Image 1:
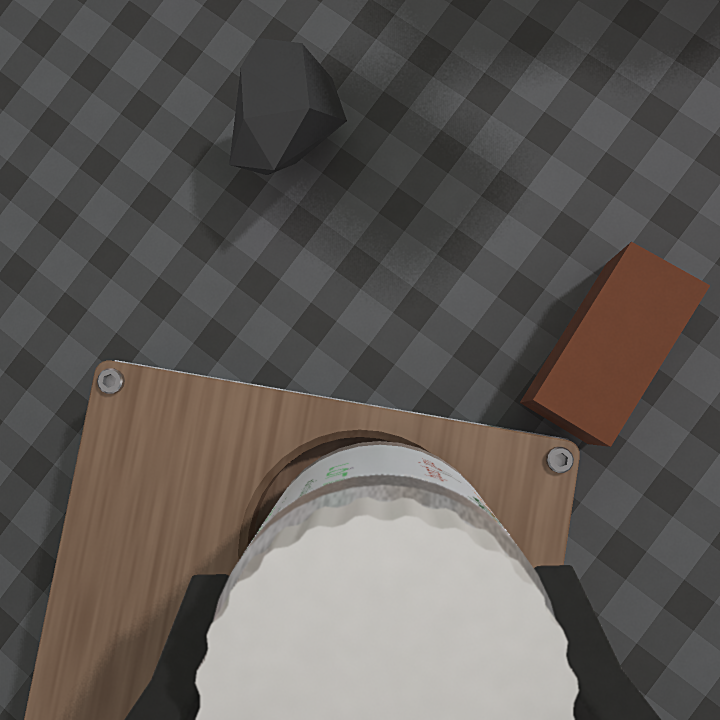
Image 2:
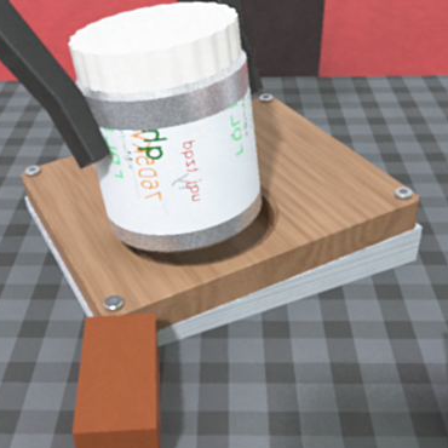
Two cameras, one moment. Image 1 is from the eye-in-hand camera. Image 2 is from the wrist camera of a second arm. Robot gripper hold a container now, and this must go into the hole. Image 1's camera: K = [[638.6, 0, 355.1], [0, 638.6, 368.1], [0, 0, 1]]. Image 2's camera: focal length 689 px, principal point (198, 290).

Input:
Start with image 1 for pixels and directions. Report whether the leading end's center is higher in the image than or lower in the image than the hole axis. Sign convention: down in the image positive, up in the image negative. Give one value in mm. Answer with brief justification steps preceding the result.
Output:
Leading end at (380, 554), hole at (360, 552)
Gap along the axis ≈ 3.6 mm
Pushed straight in, it lands at (379, 551)
Its miss has a component of 1.1 px up in the image
Scale that way ≈ 3.84 px/mm
Offset = 1.1 / 3.84 = 0.3 mm
So: -0.3
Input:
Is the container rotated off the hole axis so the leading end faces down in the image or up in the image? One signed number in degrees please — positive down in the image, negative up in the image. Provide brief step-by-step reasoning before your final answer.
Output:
Leading end at (380, 554)
50 mm back along its center line: (383, 640)
If it were straight, that would be at (385, 614)
The difference has a component of 26.0 px down in the image
At about 5.67 px/mm, that's 26.0 / 5.67 = 4.6 mm
Its back end leans asin(4.6 / 50) = 5° that way, so its leading end points up in the image
So: -5
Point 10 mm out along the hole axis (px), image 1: (359, 561)
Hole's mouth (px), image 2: (197, 216)
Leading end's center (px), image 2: (186, 214)
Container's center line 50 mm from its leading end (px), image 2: (163, 89)
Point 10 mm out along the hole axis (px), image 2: (194, 194)
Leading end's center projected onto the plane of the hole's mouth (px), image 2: (187, 221)
